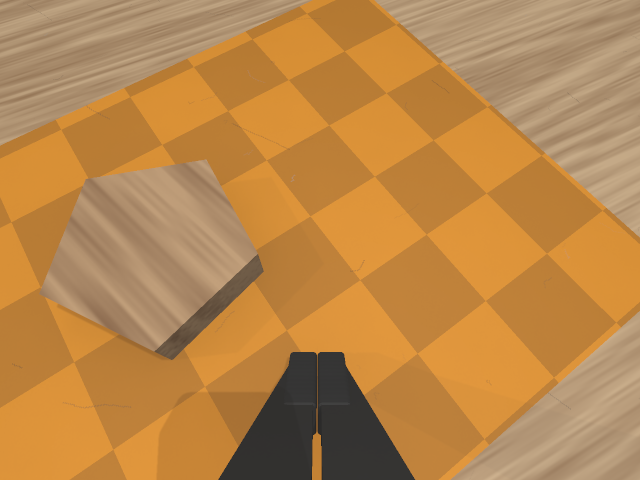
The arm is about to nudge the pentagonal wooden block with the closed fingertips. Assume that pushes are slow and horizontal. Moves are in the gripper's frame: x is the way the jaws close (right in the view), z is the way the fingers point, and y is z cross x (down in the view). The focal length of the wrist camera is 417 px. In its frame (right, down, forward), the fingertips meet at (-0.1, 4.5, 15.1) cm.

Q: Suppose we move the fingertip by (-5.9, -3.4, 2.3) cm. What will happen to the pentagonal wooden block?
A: It slides along with almost no turn.
